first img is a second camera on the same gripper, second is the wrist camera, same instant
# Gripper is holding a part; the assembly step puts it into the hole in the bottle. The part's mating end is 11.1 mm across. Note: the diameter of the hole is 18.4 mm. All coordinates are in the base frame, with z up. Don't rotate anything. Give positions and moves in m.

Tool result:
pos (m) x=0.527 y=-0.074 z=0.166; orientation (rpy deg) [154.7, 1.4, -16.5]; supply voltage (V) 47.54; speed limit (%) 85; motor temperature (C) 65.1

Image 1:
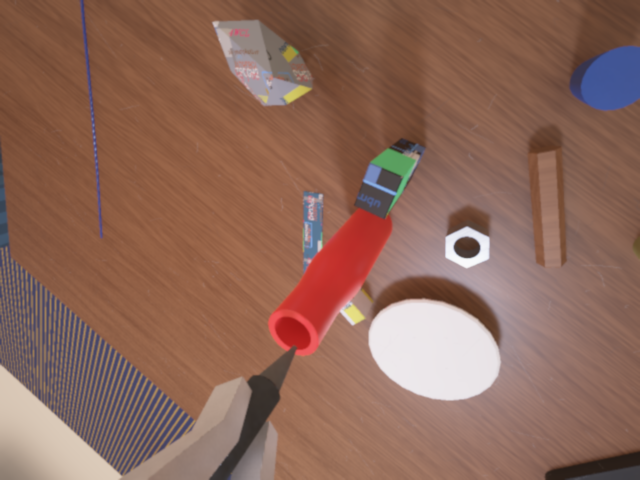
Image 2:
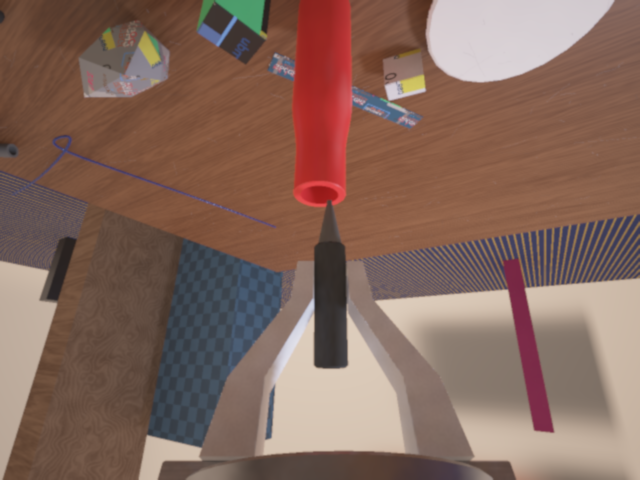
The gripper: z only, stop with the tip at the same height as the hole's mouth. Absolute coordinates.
x=0.527 y=-0.074 z=0.163

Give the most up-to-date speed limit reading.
85%

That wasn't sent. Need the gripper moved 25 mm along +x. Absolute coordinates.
x=0.552 y=-0.074 z=0.166
